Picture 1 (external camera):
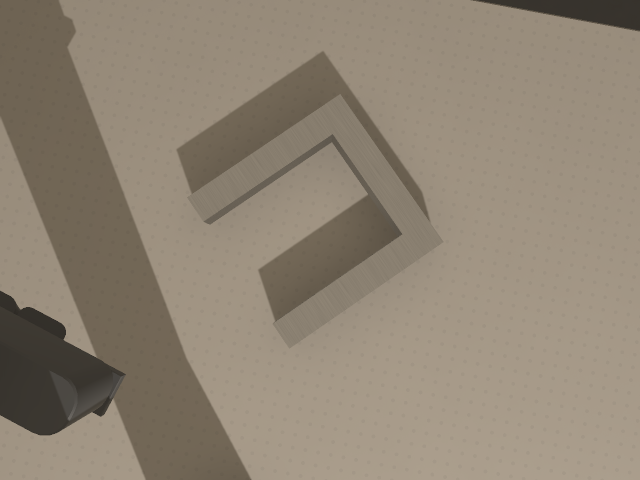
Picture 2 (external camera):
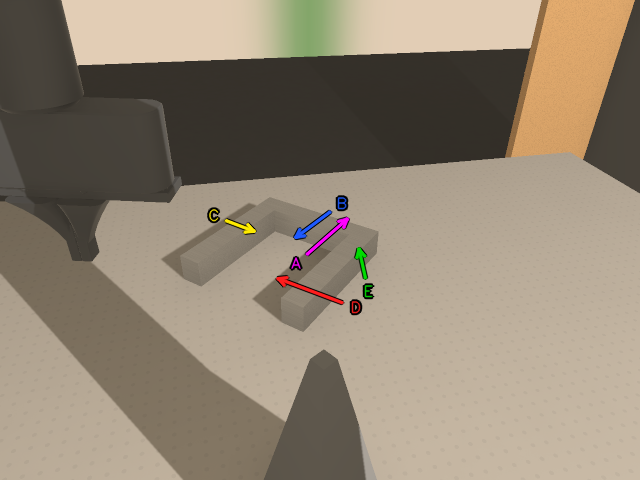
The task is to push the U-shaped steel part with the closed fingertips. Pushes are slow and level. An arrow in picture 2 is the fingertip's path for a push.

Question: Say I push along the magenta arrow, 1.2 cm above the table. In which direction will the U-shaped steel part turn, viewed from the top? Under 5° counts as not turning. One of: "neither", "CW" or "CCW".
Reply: CCW
